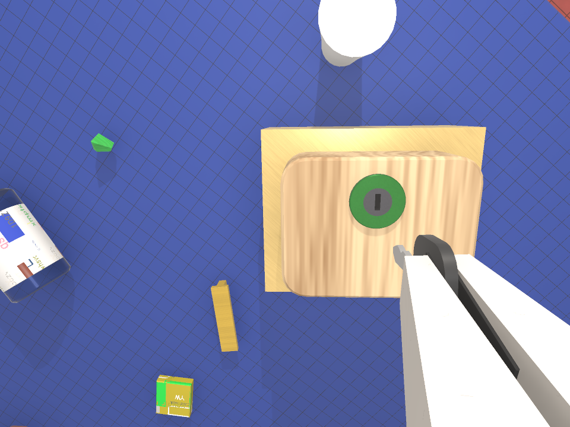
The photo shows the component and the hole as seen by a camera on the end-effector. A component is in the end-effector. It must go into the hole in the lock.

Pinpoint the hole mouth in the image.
(377,202)
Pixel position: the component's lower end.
(395,249)
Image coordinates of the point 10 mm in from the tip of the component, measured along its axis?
(403,257)
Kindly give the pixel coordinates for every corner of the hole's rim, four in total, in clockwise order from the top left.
(375,194), (380,194), (380,210), (374,210)
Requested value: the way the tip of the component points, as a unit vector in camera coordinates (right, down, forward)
[0.04, -0.15, 0.99]
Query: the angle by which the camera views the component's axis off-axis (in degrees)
19 deg
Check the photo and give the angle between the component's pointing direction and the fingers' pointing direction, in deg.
18 deg
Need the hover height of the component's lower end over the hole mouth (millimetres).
43.3 mm
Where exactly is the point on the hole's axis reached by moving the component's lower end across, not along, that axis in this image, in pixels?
(401,229)
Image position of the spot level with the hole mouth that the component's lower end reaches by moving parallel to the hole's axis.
(373,218)
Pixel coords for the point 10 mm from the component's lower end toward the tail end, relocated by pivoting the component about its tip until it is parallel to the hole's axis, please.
(402,260)
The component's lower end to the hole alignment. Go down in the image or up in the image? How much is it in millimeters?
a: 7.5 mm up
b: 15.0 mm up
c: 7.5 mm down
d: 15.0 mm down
a
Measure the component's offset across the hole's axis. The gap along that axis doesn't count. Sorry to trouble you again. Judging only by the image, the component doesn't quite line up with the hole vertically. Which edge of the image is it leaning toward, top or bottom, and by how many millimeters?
Bottom, 7.5 mm
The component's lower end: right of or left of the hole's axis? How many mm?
Left, 1.3 mm
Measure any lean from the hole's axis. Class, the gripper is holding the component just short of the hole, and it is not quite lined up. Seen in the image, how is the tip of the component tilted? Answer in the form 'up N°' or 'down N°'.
down 6°
